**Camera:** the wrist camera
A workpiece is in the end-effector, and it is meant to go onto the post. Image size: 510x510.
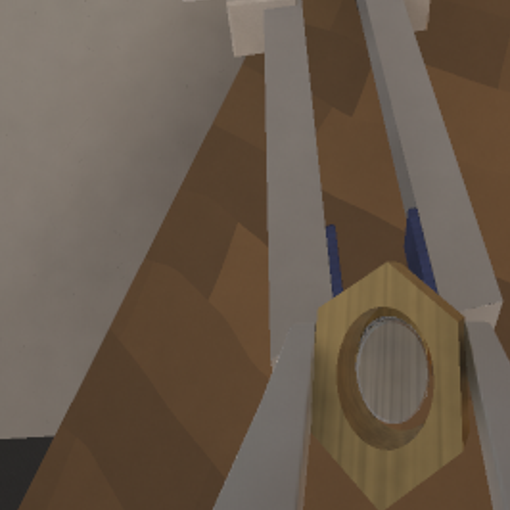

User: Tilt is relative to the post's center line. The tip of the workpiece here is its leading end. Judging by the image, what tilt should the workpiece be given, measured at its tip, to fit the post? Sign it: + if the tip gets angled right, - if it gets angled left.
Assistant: -13°
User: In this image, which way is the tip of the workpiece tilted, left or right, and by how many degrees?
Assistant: Right, 13 degrees
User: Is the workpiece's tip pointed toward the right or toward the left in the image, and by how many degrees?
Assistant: Toward the right, 13°
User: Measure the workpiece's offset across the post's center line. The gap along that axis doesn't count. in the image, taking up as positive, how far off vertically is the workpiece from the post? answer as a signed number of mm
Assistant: +1.6 mm
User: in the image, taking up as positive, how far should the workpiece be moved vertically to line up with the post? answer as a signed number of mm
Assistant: -1.6 mm
